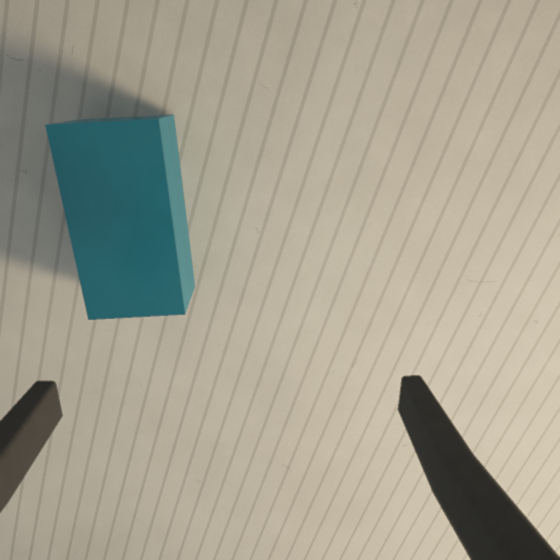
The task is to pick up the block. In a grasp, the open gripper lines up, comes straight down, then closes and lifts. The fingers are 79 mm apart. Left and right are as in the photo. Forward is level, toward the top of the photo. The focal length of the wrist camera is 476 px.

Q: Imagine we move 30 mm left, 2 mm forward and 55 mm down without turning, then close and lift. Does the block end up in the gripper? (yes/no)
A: yes
